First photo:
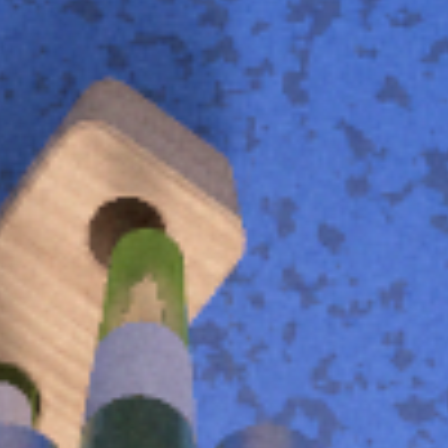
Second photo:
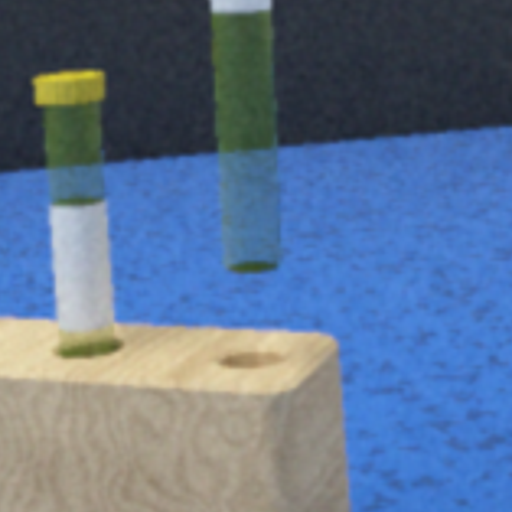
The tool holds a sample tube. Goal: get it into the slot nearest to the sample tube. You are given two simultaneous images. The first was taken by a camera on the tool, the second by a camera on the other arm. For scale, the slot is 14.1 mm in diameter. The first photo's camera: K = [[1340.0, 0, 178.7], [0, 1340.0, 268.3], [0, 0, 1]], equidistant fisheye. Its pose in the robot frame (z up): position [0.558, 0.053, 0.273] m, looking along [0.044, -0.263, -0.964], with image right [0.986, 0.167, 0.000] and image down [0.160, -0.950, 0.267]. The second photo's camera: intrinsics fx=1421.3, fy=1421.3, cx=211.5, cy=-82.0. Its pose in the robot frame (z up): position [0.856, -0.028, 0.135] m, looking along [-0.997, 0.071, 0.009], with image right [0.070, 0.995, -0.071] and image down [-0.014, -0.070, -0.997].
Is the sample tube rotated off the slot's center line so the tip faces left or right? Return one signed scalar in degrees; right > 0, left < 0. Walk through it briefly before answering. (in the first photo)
Tip at [147, 264]
50 mm back along its center line: [142, 360]
If it were straight, that would be at [138, 369]
The difference has a component of 4.1 px right
At about 7.98 px/mm, that's 4.1 / 7.98 = 0.5 mm
Its rear end leans asin(0.5 / 50) = 1° that way, so its tip points left
Final answer: -1
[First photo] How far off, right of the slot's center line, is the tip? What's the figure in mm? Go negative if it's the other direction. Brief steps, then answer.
Tip at [147, 264], slot at [126, 237]
Gap along the axis ≈ 19.5 mm
Pushed straight in, it lands at [149, 234]
Its miss has a component of 23.2 px right
Scale that way ≈ 5.7 px/mm
Offset = 23.2 / 5.7 = 4.1 mm
Final answer: +4.1
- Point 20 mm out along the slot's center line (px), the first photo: [122, 267]
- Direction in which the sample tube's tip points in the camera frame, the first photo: [-0.01, -0.24, 0.97]
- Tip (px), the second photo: [252, 267]
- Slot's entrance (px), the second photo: [252, 356]
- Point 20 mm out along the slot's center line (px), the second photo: [245, 261]
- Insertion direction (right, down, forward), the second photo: [0.07, 1.00, -0.01]
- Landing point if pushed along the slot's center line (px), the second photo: [259, 361]
